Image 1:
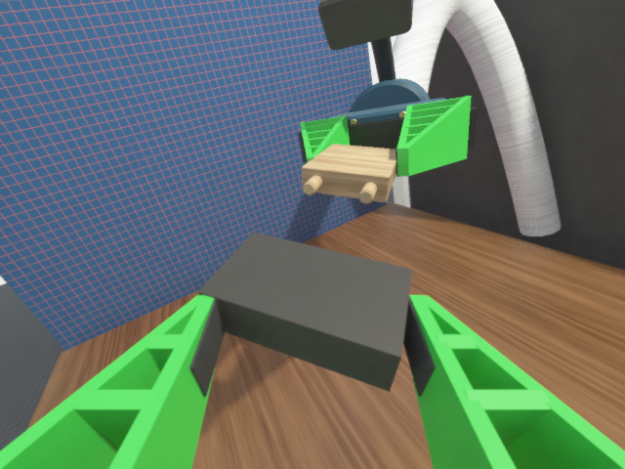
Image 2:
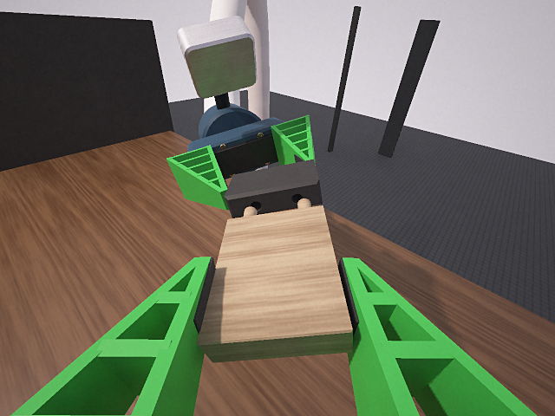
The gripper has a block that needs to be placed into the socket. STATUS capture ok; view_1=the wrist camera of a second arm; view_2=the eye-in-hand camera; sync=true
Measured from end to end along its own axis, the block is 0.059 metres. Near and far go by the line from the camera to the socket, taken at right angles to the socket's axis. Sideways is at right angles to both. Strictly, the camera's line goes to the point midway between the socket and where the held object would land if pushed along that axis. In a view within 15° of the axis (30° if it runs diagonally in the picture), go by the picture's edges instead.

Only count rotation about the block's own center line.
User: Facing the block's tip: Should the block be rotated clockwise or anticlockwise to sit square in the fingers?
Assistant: anticlockwise

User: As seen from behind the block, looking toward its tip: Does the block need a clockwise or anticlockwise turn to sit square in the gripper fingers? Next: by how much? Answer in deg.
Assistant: clockwise, 11.0°
